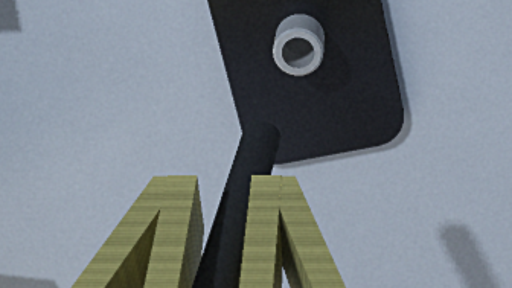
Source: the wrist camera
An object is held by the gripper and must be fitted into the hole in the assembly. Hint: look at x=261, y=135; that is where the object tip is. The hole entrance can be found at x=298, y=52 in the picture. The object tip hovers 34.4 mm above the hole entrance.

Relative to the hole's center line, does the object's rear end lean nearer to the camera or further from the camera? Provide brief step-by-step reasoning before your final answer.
Tip at x=261, y=135
20 mm back along its center line: x=229, y=242
If it were straight, that would be at x=248, y=209
The difference has a component of 39.4 px further from the camera
At about 7.68 px/mm, that's 39.4 / 7.68 = 5.1 mm
Its rear end leans asin(5.1 / 20) = 15° that way, so its tip points nearer to the camera
Final answer: further
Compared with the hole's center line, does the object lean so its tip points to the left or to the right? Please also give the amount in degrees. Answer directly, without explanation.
right, 5°
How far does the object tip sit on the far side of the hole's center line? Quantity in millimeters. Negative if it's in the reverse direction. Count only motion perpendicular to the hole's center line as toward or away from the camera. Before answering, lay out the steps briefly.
Tip at x=261, y=135, hole at x=298, y=52
Gap along the axis ≈ 34.4 mm
Pushed straight in, it lands at x=278, y=46
Its miss has a component of 3.7 px nearer to the camera
Scale that way ≈ 5.84 px/mm
Offset = 3.7 / 5.84 = 0.6 mm
Final answer: -0.6
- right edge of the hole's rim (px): x=314, y=55
